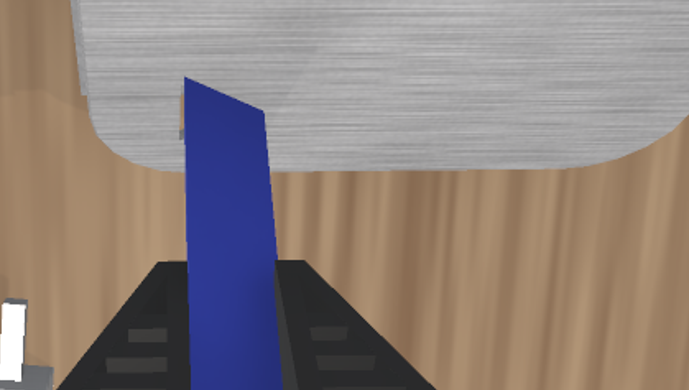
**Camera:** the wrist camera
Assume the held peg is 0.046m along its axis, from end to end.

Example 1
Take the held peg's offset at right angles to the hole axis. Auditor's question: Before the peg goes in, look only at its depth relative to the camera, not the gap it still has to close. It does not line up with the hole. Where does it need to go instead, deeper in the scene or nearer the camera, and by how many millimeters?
Deeper in the scene, 5 mm
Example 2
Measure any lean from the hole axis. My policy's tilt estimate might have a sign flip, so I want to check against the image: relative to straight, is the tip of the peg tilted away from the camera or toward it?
The tip is tilted away from the camera.
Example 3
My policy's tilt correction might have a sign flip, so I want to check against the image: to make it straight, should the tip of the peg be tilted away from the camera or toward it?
The tip should be tilted toward the camera.
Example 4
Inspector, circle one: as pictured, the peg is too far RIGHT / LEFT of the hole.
Right
